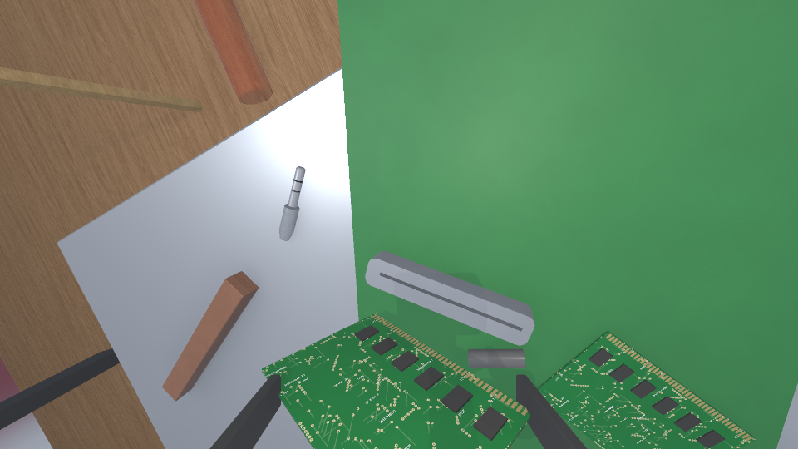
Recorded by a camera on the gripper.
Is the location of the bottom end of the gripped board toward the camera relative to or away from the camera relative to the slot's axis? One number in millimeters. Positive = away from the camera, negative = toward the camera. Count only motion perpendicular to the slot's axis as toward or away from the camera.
1.9
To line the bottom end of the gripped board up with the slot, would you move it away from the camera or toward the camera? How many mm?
1.9 mm toward
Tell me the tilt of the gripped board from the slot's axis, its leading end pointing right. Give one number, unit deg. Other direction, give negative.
28
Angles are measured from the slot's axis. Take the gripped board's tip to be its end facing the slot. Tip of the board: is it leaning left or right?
Right.
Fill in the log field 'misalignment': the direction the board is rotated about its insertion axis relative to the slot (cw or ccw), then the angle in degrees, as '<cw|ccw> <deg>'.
ccw 15
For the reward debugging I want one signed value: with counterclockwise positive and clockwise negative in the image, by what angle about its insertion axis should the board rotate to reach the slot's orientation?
-15°
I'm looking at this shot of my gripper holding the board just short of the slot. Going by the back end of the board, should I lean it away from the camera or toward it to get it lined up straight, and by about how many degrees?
Toward the camera, 9°
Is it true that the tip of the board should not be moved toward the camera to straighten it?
Yes
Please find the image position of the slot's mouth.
(446, 300)
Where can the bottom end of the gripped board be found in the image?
(435, 352)
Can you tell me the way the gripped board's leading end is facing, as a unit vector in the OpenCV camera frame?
[0.73, -0.18, 0.66]
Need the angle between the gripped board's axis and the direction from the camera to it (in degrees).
52
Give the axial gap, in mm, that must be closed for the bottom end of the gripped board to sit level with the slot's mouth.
46.8 mm
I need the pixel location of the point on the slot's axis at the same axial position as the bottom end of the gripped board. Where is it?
(431, 346)
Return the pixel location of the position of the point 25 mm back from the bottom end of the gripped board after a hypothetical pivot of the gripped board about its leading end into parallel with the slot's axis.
(423, 392)
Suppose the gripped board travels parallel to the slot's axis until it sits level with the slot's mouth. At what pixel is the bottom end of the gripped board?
(450, 304)
